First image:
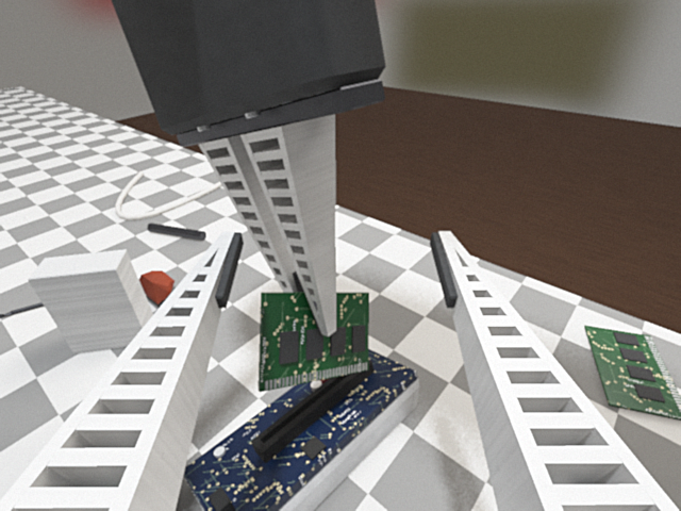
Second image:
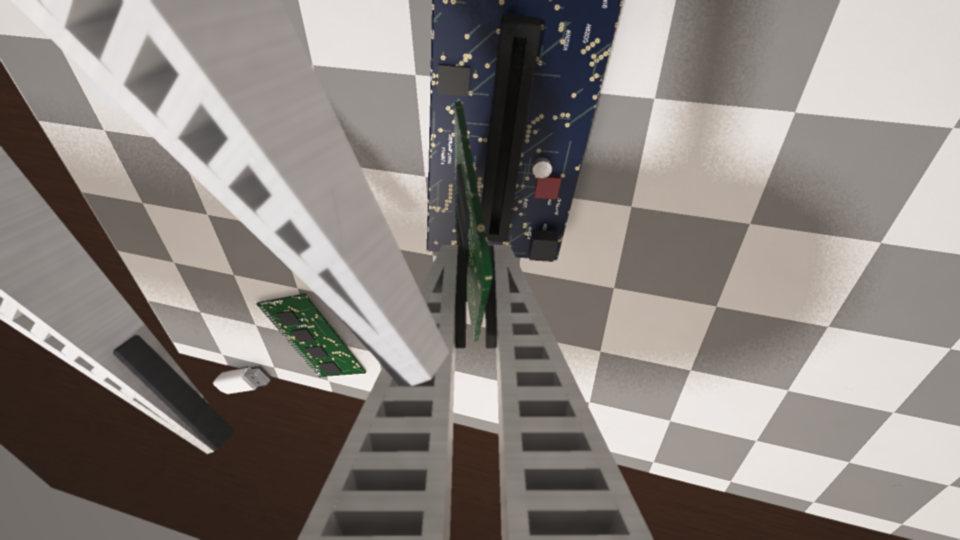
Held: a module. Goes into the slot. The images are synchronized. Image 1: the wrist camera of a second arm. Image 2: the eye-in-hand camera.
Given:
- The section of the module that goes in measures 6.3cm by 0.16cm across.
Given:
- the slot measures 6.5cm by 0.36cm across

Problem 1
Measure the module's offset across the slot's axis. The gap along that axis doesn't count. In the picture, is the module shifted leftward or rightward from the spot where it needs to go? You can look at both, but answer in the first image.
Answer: It's shifted rightward.
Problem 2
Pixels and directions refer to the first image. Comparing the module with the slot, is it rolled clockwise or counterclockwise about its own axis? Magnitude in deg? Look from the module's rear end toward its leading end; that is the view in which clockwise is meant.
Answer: Counterclockwise, 4.7°
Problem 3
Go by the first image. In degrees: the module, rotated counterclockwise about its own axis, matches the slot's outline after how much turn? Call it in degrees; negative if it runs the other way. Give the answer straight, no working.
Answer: -4.7
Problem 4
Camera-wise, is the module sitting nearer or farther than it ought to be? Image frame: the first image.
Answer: nearer
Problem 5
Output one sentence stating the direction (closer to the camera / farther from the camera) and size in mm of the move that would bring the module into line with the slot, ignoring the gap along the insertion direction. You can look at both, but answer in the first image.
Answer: Move it 13.3 mm farther from the camera.
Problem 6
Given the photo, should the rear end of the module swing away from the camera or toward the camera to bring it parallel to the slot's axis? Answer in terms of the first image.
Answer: Toward
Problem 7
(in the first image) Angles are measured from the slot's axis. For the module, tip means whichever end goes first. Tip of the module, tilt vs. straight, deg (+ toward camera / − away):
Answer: 24.4°
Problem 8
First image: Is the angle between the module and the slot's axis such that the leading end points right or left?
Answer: Left
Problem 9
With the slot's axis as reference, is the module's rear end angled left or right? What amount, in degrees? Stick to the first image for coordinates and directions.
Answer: Right, 18.6°
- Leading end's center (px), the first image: (320, 379)
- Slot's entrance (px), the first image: (316, 397)
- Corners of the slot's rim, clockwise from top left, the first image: (259, 439), (359, 359), (364, 362), (263, 443)
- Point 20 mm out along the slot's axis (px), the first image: (306, 365)
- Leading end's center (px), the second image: (457, 176)
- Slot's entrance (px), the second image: (505, 150)
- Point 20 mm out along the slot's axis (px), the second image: (507, 186)
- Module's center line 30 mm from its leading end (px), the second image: (475, 281)
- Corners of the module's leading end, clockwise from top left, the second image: (454, 104), (461, 103), (459, 222), (454, 223)
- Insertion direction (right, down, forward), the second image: [0.00, -0.68, 0.73]
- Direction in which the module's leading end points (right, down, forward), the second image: [-0.16, -0.94, 0.31]
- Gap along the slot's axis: 20.2 mm
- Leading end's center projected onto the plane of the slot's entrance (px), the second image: (460, 139)
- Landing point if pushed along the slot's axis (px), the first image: (330, 413)
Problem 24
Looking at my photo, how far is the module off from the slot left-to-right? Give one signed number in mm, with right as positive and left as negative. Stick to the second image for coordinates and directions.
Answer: -13.5 mm
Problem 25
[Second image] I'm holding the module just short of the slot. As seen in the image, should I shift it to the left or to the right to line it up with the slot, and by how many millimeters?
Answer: To the right, 13.5 mm
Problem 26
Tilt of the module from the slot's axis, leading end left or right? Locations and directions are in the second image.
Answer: Left
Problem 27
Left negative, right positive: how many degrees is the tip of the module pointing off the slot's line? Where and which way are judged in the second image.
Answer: -9.5°
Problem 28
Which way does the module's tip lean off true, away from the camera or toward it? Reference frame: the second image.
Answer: Toward
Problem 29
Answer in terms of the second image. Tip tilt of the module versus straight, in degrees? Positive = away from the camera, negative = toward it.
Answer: -29.0°
